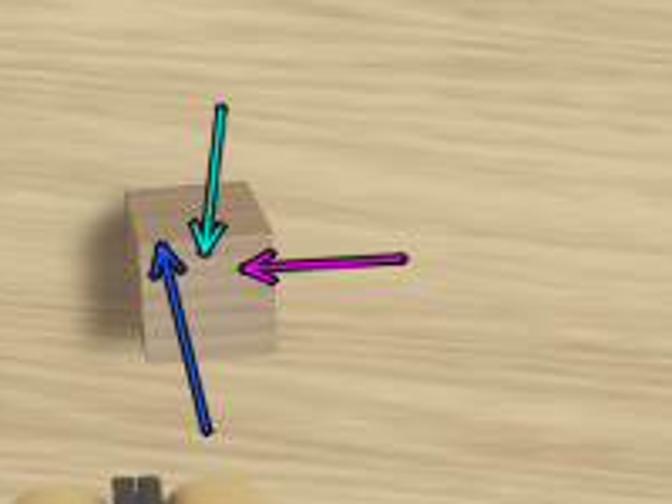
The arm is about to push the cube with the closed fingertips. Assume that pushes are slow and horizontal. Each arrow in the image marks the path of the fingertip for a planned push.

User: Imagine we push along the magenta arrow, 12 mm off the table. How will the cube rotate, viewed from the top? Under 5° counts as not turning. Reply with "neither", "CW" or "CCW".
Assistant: neither
